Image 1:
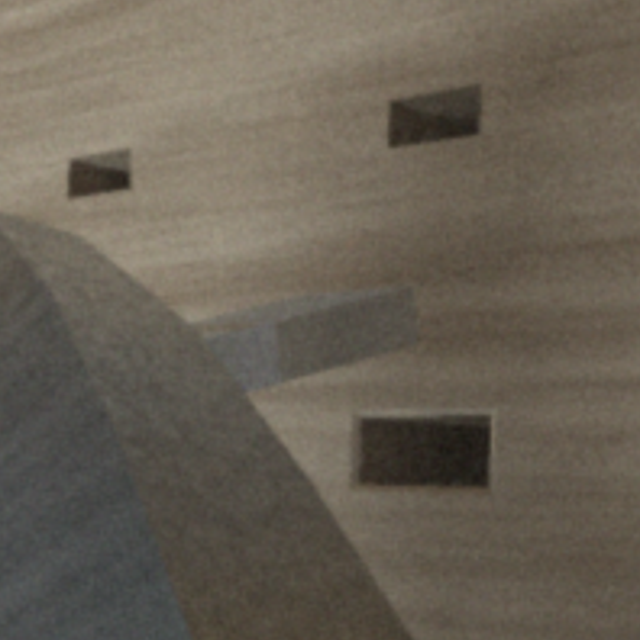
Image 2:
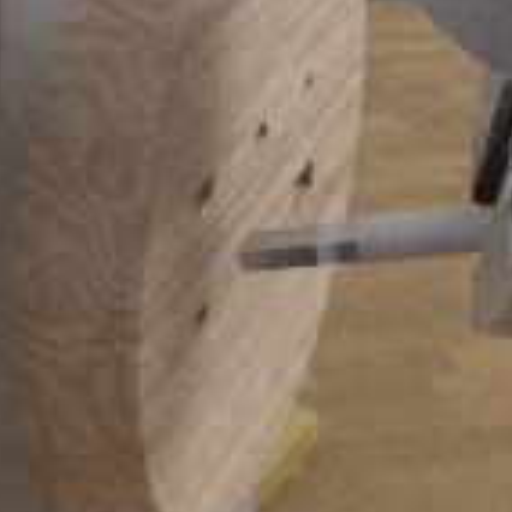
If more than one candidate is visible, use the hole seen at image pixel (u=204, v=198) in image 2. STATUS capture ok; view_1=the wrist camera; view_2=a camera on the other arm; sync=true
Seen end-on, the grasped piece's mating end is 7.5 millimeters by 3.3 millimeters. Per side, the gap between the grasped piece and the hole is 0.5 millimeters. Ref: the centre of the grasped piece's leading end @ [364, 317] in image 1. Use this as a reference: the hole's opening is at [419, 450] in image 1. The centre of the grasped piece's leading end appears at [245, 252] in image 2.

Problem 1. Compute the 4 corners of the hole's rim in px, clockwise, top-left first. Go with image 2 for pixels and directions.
[214, 173], [213, 199], [193, 222], [194, 196]
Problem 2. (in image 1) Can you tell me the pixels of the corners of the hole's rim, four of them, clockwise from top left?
[358, 416], [488, 414], [485, 487], [355, 484]
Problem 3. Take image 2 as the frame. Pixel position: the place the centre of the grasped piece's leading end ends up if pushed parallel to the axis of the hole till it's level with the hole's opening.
[202, 243]
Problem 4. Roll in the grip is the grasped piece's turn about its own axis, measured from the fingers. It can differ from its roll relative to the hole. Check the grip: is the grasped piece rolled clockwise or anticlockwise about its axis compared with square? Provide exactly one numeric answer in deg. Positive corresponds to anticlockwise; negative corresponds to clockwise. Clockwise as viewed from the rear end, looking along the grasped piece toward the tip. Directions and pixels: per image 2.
-27
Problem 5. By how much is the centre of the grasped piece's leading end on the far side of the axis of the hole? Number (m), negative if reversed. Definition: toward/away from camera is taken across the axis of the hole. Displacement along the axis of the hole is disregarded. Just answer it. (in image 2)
0.0035
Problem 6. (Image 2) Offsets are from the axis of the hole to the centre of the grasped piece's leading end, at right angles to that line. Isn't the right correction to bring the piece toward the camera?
Yes
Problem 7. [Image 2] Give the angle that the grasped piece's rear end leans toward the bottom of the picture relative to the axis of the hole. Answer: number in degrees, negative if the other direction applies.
-16
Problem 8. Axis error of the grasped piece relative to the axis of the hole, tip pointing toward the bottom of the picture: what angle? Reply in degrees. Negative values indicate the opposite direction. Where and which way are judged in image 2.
16
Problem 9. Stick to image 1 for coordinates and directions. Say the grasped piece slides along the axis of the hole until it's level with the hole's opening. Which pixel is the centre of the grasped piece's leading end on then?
[425, 327]
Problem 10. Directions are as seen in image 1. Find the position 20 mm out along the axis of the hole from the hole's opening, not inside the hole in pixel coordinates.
[222, 438]
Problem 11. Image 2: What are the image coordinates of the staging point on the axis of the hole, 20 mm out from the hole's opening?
[332, 222]
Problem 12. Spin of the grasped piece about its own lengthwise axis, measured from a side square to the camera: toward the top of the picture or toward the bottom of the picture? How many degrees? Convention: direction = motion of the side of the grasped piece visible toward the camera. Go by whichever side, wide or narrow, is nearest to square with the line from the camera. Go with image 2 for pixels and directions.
Unclear from this view: somewhere between 11° down and 45° down. A closer look or another angle would help.
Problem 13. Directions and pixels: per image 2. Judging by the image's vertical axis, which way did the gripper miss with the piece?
Down
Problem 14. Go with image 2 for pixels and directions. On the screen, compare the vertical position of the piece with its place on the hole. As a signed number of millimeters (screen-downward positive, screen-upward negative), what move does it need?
-6.7 mm
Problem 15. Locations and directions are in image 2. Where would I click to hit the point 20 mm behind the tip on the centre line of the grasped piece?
[375, 239]
